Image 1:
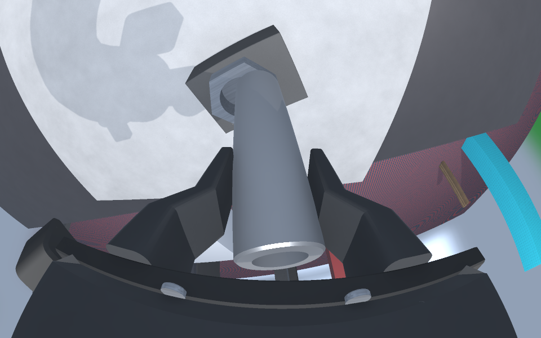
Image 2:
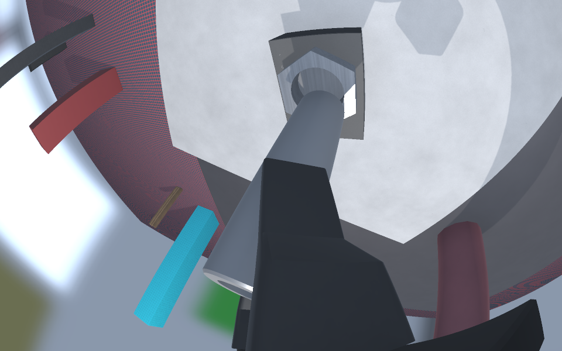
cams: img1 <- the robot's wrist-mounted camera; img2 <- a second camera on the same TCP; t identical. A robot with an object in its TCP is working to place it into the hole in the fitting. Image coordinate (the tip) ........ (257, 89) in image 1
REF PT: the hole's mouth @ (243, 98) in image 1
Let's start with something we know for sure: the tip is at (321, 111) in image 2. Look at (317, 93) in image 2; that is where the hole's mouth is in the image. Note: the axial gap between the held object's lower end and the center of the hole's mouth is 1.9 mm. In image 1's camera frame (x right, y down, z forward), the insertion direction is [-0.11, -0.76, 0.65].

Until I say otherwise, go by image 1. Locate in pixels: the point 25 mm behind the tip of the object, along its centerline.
(260, 107)
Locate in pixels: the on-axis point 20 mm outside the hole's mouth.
(243, 112)
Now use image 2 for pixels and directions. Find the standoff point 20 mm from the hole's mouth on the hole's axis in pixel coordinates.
(310, 106)
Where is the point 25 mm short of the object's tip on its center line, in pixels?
(313, 132)
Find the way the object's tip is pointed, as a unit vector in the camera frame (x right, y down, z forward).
[0.34, -0.70, 0.63]
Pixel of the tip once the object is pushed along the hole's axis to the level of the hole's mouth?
(321, 110)
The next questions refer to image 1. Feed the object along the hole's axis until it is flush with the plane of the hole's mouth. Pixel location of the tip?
(257, 88)
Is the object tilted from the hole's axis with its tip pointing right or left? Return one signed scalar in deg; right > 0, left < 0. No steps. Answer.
0
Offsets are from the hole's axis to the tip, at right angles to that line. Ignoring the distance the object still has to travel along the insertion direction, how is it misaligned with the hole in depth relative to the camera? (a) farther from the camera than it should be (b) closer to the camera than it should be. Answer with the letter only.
b
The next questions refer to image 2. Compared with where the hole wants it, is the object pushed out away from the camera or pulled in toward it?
Pushed out
